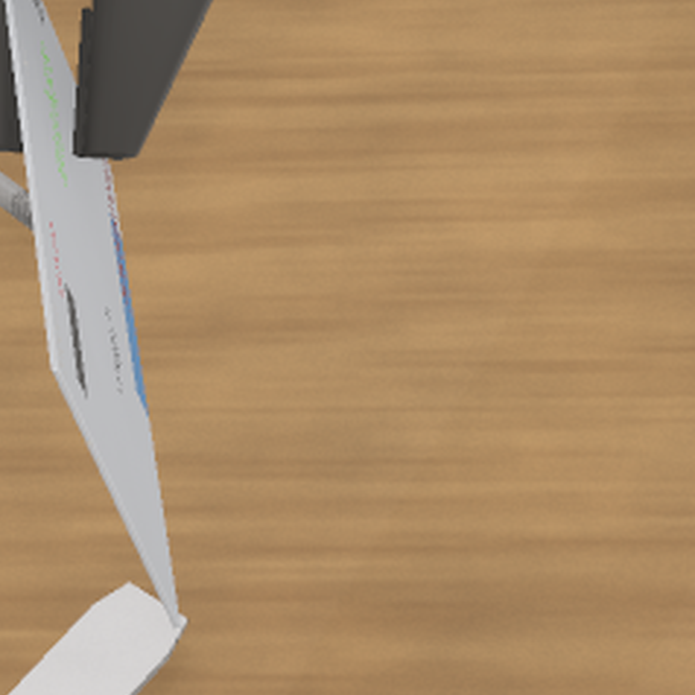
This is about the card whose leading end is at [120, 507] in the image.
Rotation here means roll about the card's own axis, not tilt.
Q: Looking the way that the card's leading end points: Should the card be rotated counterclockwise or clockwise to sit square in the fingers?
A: counterclockwise
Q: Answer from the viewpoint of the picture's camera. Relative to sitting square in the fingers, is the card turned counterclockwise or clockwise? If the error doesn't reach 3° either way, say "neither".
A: counterclockwise
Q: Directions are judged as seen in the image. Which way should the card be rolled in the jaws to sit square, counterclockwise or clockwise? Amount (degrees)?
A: clockwise, 17°
